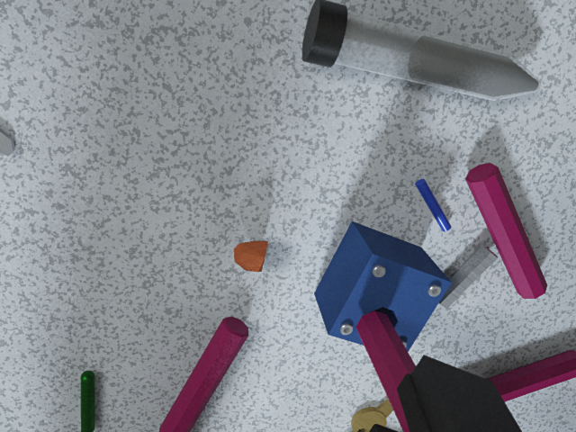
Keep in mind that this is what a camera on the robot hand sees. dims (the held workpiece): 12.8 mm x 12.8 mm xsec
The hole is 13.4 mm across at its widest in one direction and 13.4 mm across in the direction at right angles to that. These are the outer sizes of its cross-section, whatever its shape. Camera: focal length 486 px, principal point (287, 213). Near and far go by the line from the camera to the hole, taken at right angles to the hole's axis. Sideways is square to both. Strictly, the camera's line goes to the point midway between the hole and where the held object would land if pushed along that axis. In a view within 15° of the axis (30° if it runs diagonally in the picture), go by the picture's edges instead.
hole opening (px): (381, 322)
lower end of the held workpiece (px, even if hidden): (372, 324)
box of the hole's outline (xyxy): [364, 308, 397, 336]
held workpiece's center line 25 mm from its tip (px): (393, 366)
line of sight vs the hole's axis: 40°
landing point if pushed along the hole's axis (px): (369, 318)
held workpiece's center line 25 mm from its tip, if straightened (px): (393, 367)

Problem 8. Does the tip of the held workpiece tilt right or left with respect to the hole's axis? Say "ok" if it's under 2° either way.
ok

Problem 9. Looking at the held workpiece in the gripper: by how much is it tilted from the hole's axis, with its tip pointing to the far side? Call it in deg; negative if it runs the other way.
+1

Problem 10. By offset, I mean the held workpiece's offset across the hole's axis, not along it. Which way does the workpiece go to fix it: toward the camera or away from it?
Away from the camera, 4.5 mm.
